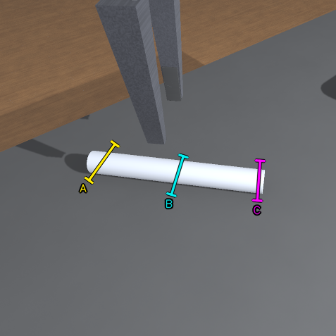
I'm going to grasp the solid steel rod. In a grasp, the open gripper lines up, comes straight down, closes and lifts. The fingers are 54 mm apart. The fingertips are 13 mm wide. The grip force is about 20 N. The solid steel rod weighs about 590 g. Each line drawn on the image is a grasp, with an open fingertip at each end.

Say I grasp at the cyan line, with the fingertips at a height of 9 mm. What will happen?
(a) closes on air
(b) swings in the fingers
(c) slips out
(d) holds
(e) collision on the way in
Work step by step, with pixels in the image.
Open fingertips: (171, 194) and (183, 156)
Way in: clear.
The fingers overlap it by 15 mm from their tips.
Width at the pads: 23 mm
Once gripped, the pads press on it head-on.
Weight: about 590 g
Center of mass: (175, 171), 2 mm horizontally from the middle of where it's gripped
The pads can hold that.
Answer: d
